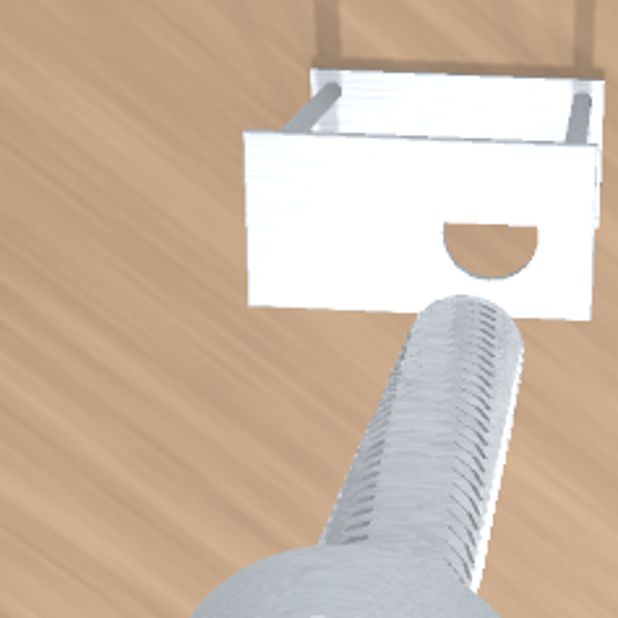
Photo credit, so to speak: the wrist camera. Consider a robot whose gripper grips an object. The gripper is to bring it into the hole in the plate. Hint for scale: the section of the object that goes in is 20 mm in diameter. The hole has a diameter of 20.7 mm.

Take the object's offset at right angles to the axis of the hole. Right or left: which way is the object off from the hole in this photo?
It's off to the right.
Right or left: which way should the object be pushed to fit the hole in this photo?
It should be pushed to the left.
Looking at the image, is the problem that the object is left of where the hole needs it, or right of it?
It's right of it.
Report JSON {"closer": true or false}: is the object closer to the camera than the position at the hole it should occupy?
{"closer": true}
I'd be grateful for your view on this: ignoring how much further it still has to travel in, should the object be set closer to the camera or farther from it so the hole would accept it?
farther
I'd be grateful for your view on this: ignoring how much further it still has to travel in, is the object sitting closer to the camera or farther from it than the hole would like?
closer
